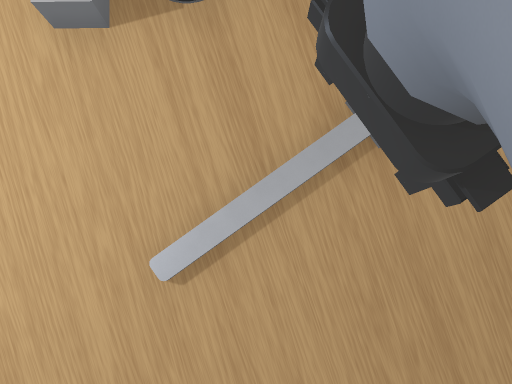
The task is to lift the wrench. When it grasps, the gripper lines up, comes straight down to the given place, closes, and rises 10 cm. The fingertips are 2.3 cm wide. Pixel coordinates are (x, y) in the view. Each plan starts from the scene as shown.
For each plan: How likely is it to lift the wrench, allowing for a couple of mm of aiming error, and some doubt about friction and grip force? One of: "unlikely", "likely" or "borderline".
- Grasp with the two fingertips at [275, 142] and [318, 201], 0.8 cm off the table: likely
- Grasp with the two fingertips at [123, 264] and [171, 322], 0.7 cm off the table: unlikely
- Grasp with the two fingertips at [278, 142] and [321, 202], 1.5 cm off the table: unlikely
